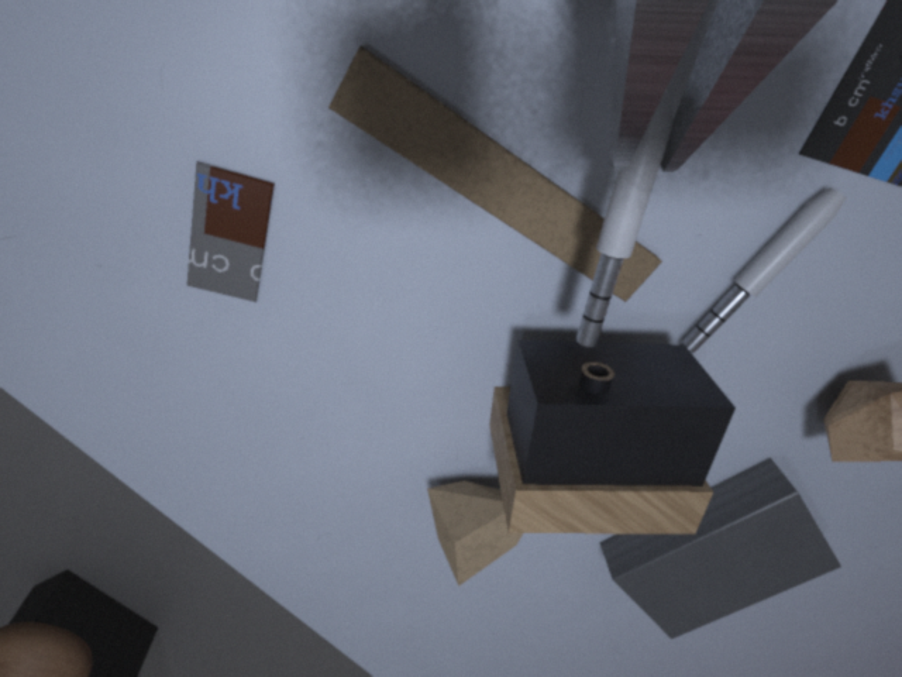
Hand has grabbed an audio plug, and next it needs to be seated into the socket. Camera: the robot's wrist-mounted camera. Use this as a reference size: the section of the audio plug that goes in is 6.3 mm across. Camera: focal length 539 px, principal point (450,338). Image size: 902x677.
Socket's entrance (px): (598,371)
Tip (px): (585,343)
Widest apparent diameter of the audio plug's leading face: 15 px
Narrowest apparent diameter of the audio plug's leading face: 7 px
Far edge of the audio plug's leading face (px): (586,340)
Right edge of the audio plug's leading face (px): (592,345)
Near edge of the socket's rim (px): (596,376)
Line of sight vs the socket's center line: 59°
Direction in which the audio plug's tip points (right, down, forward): [-0.13, 0.86, 0.50]
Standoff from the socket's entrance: 6.4 mm
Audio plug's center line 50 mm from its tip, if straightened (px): (623,178)
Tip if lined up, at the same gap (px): (602,353)

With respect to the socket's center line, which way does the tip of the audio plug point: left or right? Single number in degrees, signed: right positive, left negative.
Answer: -4

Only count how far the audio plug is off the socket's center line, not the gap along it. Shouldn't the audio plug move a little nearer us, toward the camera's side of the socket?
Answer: Yes

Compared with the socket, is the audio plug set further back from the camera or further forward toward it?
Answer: Further back

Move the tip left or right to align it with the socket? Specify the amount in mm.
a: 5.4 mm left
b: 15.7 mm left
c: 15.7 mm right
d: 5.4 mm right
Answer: d

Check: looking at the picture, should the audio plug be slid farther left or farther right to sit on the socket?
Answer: Farther right

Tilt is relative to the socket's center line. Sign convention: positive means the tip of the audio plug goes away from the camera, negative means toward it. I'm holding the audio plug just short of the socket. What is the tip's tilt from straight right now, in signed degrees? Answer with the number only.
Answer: -2

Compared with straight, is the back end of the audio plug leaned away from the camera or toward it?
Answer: Away from the camera
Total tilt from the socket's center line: 4°
